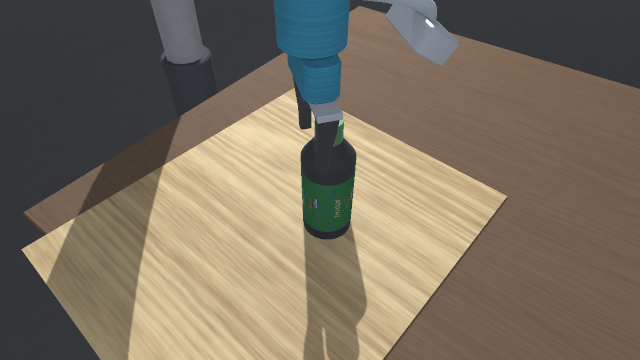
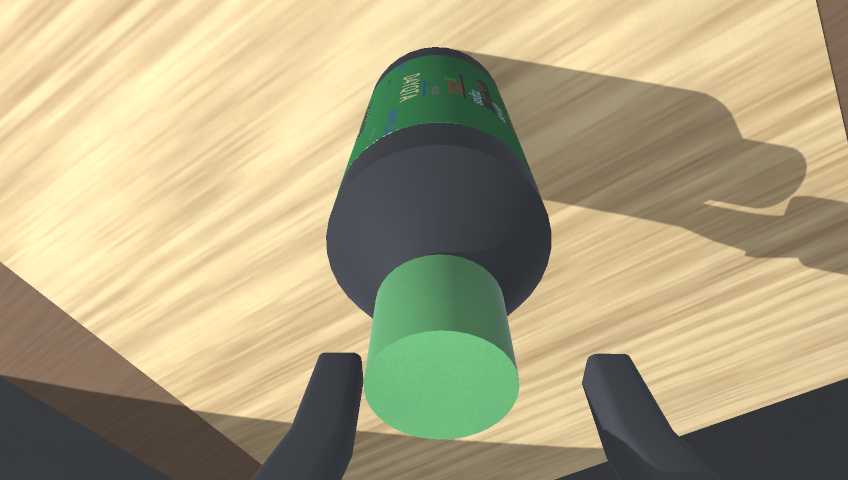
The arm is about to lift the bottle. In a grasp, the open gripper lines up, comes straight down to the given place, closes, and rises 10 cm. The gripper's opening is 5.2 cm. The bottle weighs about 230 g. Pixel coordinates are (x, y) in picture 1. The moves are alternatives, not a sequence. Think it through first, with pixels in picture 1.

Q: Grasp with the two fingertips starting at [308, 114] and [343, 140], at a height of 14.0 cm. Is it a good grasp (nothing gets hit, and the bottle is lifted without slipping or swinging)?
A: Way in: clear.
The fingers overlap it by 1.3 cm from their tips.
Width at the pads: 2.7 cm
Once gripped, the pads press on it head-on.
Weight: about 230 g
Center of mass: [327, 184], 0.1 cm horizontally from the middle of where it's gripped
The pads can hold that.
Answer: Yes.

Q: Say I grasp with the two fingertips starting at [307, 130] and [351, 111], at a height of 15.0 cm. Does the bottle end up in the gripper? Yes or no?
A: Way in: clear.
The fingers overlap it by 0.3 cm from their tips.
Width at the pads: 2.7 cm
Once gripped, the pads press on it head-on.
Weight: about 230 g
Center of mass: [327, 184], 0.2 cm horizontally from the middle of where it's gripped
The pads can hold that.
Answer: Yes

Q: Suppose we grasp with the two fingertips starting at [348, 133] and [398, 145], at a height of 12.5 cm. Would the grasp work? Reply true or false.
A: Way in: a finger hits the bottle at [337, 111].
Answer: false

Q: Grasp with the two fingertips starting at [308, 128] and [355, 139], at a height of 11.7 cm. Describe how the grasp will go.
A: Way in: clear.
The fingers overlap it by 0.9 cm from their tips.
They meet a corner or a slope.
That's too steep for friction to hold.
Answer: It slips out as the fingers close.

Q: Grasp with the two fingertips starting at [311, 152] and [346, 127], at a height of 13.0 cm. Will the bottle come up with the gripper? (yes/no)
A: Way in: clear.
The fingers overlap it by 2.3 cm from their tips.
Width at the pads: 2.7 cm
Once gripped, the pads press on it head-on.
Weight: about 230 g
Center of mass: [327, 184], 0.2 cm horizontally from the middle of where it's gripped
The pads can hold that.
Answer: yes

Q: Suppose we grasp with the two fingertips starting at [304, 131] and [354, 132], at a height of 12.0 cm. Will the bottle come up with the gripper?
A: Way in: clear.
The fingers overlap it by 0.6 cm from their tips.
They meet a corner or a slope.
That's too steep for friction to hold.
Answer: No.

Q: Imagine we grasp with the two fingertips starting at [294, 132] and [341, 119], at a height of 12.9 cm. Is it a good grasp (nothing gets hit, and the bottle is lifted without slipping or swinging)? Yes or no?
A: Way in: clear.
Between the pads: nothing. They close 0.3 cm to the side of it.
Answer: No

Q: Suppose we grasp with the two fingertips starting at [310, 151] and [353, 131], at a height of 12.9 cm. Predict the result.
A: Way in: clear.
The fingers overlap it by 2.3 cm from their tips.
Width at the pads: 2.6 cm
Once gripped, the pads press on it about 10° from head-on.
Weight: about 230 g
Center of mass: [327, 184], 0.6 cm horizontally from the middle of where it's gripped
The pads can hold that.
Answer: It's held firmly, and lifts cleanly.
